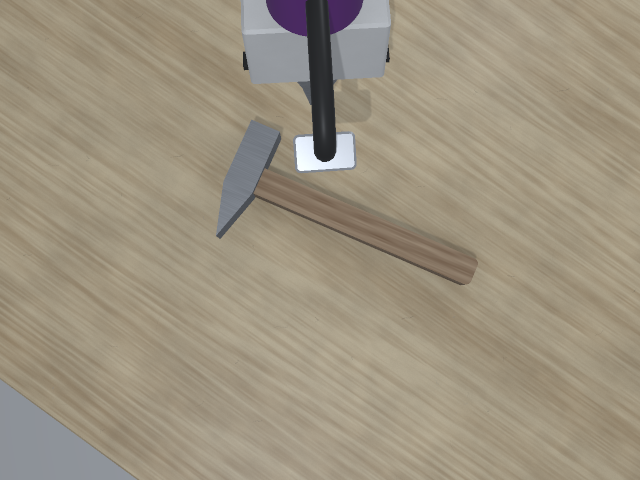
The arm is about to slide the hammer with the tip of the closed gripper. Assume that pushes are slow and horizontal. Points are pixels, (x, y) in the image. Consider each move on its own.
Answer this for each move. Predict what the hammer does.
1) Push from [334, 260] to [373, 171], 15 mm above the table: It slides, and turns counterclockwise by about 35° (seen from above).
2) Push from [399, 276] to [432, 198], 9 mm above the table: It slides, and turns counterclockwise by about 25° (seen from above).
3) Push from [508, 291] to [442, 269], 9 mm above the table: It slides along with almost no turn.
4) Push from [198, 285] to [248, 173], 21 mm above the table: It slides, and turns clockwise by about 15° (seen from above).
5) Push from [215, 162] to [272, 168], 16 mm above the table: It slides, and turns clockwise by about 25° (seen from above).
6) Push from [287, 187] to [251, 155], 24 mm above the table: It slides, and turns counterclockwise by about 15° (seen from above).
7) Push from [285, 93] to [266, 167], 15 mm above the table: It slides along with almost no turn.
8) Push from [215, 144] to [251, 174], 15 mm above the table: It slides along with almost no turn.
